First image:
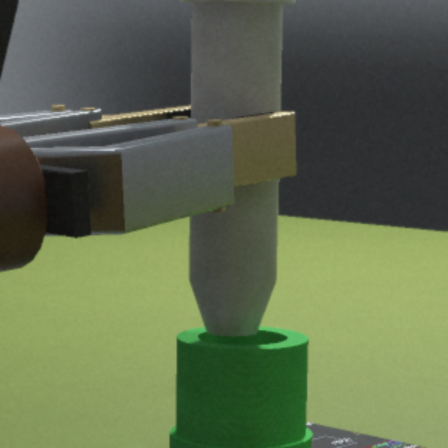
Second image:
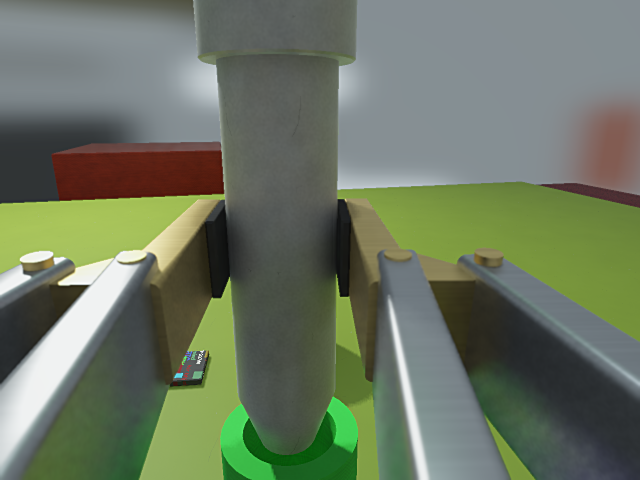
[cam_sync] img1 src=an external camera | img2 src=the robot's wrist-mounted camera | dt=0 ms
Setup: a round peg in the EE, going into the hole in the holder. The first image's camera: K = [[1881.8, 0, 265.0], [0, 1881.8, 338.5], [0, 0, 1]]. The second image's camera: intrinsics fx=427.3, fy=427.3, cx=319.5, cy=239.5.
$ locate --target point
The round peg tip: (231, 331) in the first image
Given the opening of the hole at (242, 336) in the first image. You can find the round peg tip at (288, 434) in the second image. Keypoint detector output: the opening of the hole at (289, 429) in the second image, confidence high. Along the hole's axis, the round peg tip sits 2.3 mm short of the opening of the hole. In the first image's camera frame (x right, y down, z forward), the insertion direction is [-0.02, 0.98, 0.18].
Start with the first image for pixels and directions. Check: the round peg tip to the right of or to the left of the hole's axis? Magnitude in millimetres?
left, 3.6 mm

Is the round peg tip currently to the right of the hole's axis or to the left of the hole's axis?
left

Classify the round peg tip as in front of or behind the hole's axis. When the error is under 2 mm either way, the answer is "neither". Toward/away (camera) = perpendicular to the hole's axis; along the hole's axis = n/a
in front

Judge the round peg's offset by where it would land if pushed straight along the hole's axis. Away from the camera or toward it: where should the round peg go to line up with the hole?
Away from it

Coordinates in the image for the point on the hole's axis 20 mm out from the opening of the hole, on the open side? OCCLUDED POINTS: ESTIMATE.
(243, 277)

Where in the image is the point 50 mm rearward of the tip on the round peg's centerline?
(234, 179)

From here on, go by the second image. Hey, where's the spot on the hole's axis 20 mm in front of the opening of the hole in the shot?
(288, 374)

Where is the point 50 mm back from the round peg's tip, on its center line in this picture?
(284, 283)

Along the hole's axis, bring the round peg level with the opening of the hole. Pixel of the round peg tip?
(288, 440)

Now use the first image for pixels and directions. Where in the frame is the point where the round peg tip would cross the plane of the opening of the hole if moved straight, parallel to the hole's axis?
(231, 338)

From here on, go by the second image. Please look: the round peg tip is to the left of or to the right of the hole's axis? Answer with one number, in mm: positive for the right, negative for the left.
-0.5
